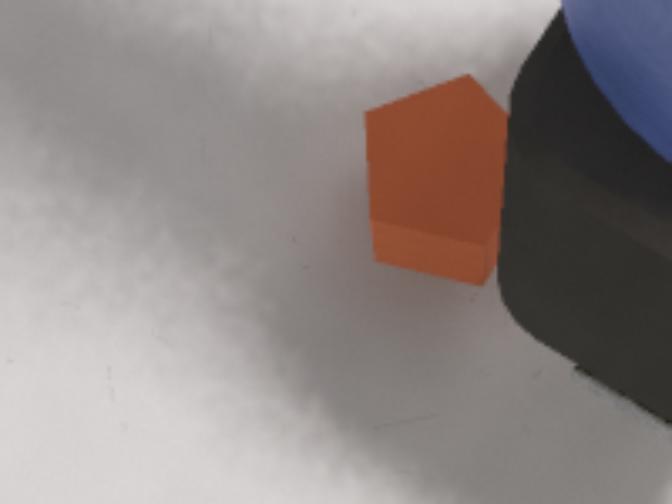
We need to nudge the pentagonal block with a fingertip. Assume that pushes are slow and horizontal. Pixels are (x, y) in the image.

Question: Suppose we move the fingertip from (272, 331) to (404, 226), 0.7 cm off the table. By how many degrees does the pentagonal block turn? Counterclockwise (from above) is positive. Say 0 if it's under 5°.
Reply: 0
